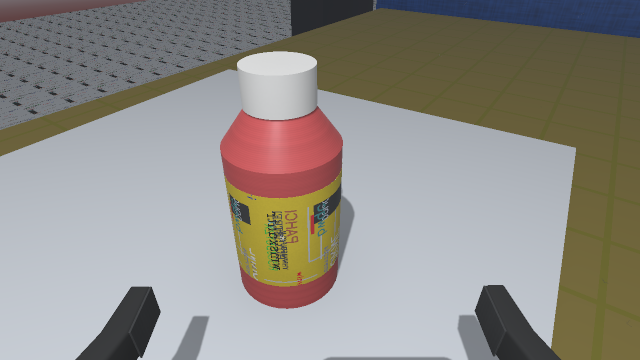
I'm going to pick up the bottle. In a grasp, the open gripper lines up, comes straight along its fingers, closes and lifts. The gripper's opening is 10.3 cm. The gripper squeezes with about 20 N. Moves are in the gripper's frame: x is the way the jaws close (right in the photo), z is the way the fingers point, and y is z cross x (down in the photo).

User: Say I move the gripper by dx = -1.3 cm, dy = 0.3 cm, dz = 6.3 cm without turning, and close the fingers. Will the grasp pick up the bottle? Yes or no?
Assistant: Yes
